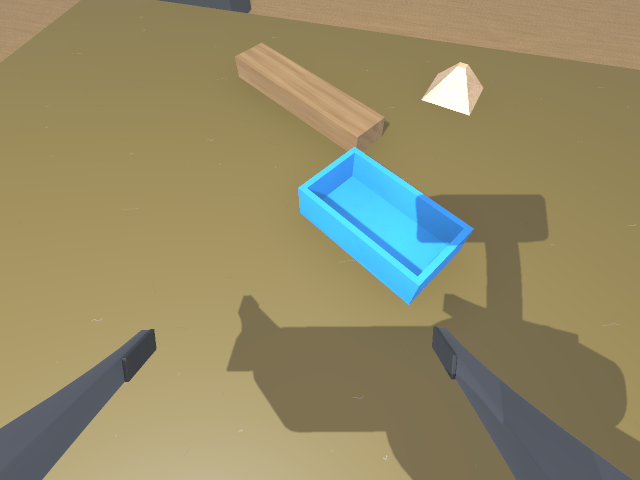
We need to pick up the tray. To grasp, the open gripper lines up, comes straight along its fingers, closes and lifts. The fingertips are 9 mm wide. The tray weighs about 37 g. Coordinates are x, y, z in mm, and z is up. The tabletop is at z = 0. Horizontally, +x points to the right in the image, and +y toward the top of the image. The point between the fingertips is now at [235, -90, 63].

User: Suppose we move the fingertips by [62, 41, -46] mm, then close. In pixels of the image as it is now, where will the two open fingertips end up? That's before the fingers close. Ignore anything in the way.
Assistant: [318, 289] and [510, 288]

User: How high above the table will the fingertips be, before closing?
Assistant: 18 mm

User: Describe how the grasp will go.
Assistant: It slips out as the fingers close.
